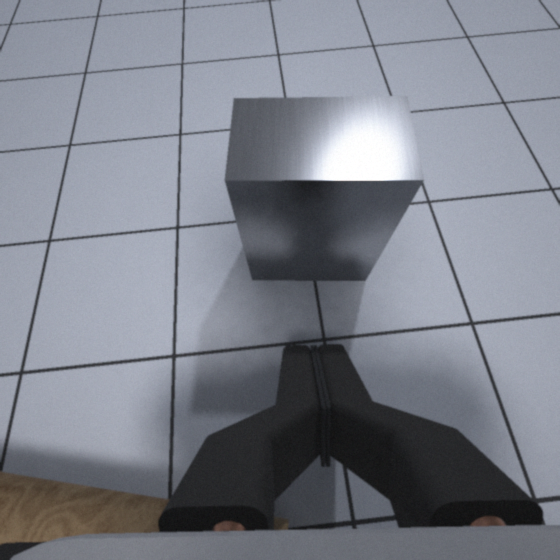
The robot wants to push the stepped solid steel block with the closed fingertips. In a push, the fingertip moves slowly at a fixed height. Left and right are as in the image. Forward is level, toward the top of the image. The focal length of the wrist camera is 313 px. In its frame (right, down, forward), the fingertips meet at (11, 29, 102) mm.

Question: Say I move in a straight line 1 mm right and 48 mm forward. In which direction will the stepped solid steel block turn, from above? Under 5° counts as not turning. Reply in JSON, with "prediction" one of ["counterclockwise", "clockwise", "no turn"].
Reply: {"prediction": "no turn"}

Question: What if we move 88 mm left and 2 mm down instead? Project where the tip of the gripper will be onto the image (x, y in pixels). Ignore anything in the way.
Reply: (55, 370)

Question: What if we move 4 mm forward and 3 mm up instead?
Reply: (313, 353)

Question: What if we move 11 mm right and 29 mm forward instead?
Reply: (341, 286)

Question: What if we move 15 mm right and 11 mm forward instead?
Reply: (357, 333)

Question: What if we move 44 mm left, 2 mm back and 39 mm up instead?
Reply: (122, 354)

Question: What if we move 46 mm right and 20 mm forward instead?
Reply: (445, 309)
